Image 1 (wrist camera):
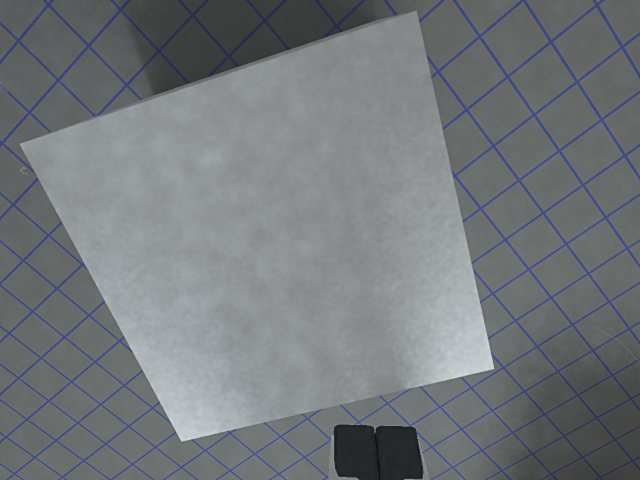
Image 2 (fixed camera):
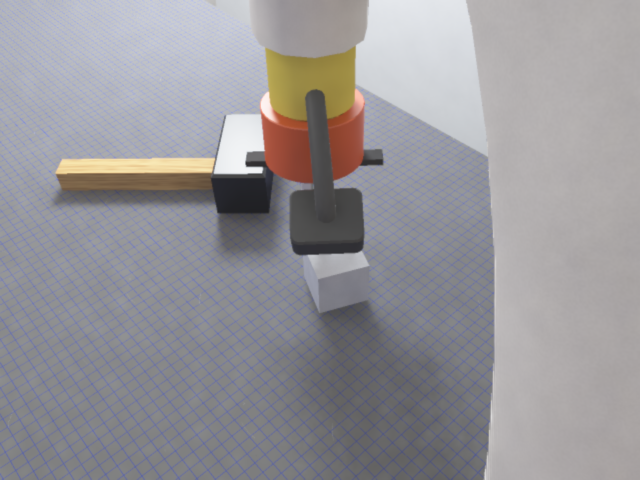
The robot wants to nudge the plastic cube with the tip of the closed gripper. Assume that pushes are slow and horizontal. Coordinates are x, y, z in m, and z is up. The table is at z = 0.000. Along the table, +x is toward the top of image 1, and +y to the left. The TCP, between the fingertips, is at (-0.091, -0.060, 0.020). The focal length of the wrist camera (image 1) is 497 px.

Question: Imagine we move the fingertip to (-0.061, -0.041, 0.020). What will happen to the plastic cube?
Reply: It slides, and turns clockwise by about 20° (seen from above).

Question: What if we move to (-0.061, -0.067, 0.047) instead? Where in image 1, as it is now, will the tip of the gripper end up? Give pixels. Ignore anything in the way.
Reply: (464, 415)
